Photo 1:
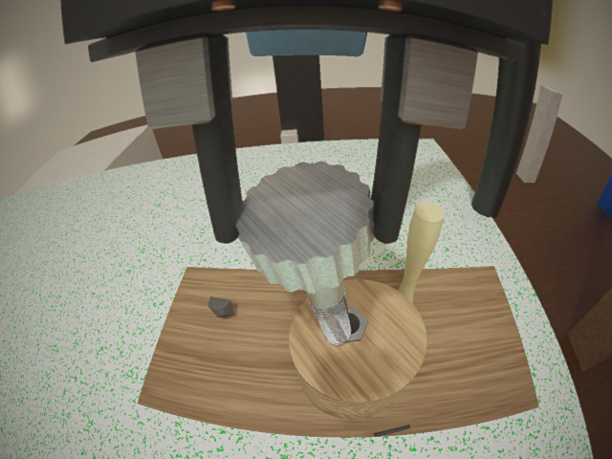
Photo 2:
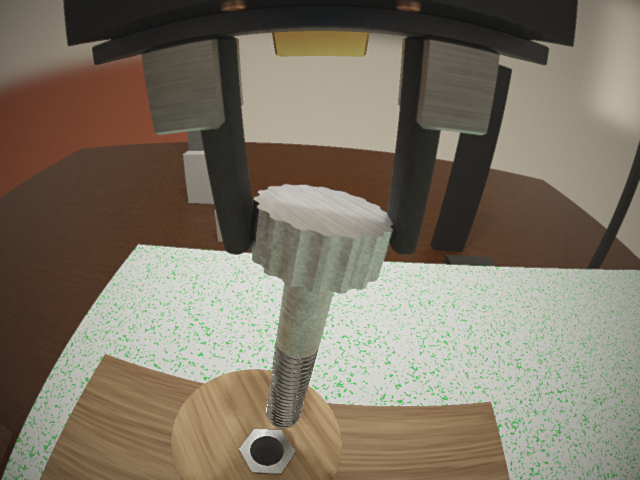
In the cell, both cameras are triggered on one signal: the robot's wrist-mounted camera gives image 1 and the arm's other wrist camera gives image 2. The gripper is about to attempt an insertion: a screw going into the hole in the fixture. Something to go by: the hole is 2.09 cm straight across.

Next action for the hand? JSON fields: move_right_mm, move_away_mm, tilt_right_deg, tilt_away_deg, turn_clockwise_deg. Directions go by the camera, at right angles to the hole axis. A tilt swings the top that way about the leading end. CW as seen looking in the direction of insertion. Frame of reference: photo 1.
{"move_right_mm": 6.9, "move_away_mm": 18.5, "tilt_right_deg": 5, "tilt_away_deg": 8, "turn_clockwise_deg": 0}
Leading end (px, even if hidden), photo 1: (337, 331)
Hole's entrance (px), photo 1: (347, 323)
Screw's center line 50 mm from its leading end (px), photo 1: (329, 302)
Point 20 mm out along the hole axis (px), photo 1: (348, 310)
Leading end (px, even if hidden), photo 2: (282, 415)
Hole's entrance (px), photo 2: (266, 450)
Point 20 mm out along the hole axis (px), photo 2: (264, 440)
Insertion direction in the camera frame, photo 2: [-0.08, 0.84, 0.54]
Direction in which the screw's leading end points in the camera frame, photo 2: [-0.18, 0.89, 0.42]
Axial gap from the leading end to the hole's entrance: 21 mm
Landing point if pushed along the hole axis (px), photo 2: (283, 427)
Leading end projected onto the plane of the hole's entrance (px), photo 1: (336, 343)

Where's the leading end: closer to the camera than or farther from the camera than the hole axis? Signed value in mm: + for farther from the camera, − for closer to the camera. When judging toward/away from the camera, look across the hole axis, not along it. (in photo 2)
15
